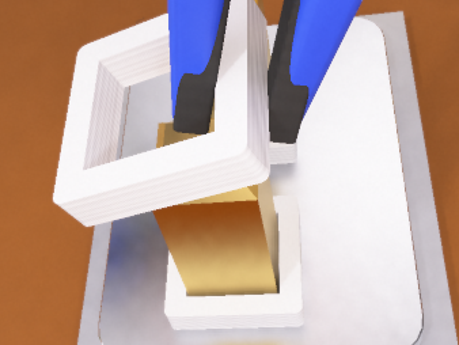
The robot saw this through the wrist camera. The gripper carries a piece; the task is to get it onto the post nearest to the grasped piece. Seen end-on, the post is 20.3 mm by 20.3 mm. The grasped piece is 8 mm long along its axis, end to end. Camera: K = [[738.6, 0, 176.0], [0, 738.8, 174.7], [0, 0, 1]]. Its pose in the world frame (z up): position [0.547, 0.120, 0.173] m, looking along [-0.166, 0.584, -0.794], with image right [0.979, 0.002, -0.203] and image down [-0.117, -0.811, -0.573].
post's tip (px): [203, 153]
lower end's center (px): [176, 120]
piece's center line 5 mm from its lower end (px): [159, 102]
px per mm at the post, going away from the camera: 4.1
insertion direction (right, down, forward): [0.20, 0.57, 0.79]
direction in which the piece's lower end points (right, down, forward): [0.50, 0.50, 0.71]
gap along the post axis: 25.7 mm
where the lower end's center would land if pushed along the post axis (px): [205, 210]
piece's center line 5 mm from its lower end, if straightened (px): [169, 99]
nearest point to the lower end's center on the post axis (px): [176, 59]

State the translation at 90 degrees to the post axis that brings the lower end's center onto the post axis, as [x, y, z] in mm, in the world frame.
[0.0, 13.1, 0.0]

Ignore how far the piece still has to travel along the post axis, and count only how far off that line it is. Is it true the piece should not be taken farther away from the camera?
No

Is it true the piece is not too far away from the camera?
Yes

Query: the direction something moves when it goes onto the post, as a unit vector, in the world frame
[0.00, 0.00, -1.00]

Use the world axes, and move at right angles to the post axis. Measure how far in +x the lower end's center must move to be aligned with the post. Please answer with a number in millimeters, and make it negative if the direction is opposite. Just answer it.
0.0

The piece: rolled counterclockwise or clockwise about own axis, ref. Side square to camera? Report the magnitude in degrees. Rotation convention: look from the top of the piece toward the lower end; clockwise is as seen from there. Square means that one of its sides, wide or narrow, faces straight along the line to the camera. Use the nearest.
clockwise, 34°

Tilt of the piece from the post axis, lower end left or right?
right
